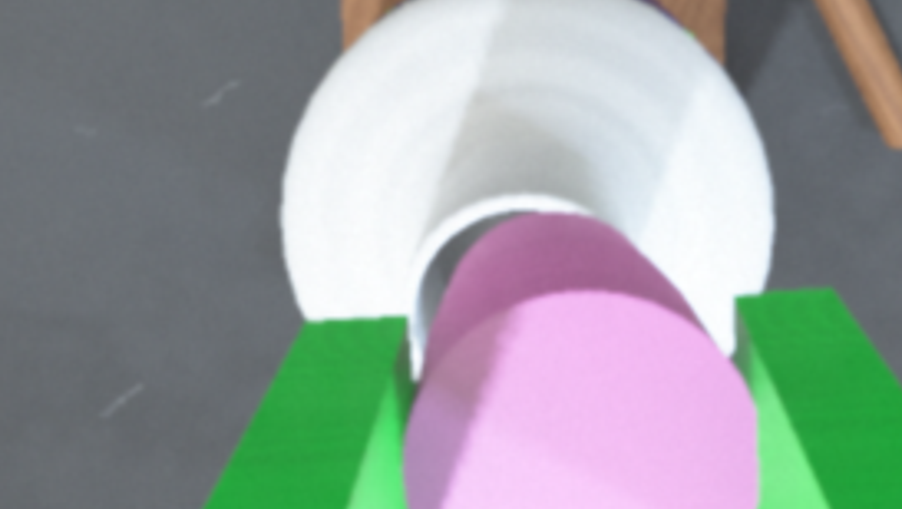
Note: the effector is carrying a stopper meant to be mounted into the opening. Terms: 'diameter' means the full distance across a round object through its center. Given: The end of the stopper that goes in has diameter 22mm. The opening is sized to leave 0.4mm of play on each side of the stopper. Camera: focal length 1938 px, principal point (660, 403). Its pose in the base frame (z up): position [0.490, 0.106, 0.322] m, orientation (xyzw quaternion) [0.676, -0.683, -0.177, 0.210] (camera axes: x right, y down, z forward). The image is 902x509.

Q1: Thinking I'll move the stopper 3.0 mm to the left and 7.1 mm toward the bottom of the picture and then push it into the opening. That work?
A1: No. Tilt the stopper's tail end 2 degrees to the left, pivoting on its leading end. Then make that move, and guide it straight in.
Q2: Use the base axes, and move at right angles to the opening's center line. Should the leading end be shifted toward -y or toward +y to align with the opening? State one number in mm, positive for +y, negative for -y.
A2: 3.0
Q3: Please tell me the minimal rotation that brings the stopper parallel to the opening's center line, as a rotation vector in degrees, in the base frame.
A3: [-2, 1, 1]
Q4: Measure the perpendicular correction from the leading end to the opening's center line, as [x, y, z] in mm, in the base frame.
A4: [-6.8, 3.0, 2.1]
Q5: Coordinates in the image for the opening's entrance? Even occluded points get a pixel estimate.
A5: (525, 319)
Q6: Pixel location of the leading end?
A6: (554, 317)
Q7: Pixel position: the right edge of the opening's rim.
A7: (637, 318)
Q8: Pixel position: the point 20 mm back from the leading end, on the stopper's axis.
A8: (567, 380)
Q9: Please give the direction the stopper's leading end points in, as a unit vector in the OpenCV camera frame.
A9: [-0.10, -0.28, 0.96]
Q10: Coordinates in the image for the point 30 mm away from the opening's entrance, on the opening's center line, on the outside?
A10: (521, 394)
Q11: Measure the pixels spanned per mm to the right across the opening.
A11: 9.9
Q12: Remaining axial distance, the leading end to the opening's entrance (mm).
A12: Hard to tell when looking along the axis: about 27 to 48 mm. A look from the side would help.
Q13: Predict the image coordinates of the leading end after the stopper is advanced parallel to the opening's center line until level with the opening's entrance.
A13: (553, 250)
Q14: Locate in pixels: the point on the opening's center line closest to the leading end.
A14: (521, 399)
